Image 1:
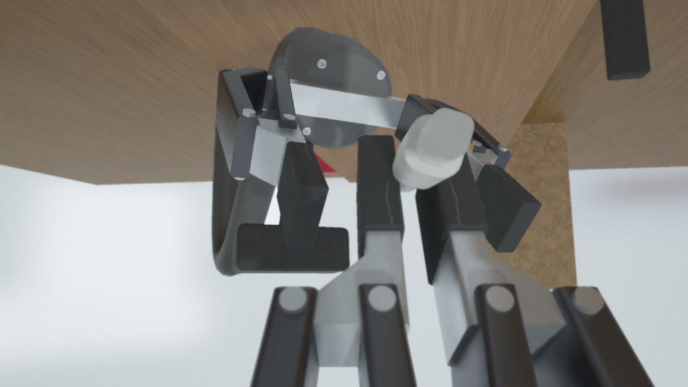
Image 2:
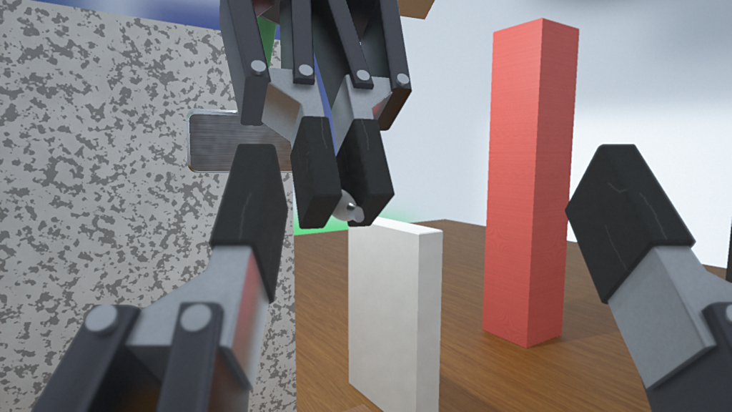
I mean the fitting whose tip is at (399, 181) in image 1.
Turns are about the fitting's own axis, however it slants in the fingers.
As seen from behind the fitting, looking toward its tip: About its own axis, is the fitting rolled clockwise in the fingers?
yes
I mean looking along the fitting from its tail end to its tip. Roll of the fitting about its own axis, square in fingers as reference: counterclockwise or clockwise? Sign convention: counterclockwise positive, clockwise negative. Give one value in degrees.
-17
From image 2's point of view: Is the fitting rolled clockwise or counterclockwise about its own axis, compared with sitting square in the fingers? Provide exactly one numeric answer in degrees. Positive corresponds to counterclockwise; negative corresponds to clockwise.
17
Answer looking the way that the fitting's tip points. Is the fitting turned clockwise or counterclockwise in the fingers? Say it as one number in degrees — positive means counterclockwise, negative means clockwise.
-17
